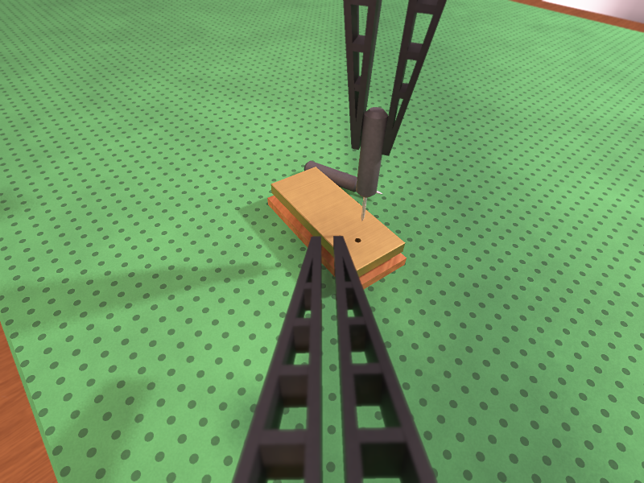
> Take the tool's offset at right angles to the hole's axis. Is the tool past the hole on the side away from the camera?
Yes
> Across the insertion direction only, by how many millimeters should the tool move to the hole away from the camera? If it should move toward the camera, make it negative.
-7 mm
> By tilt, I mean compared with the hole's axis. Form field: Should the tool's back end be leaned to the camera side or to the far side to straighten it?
The back end should be leaned 6° to the camera side.
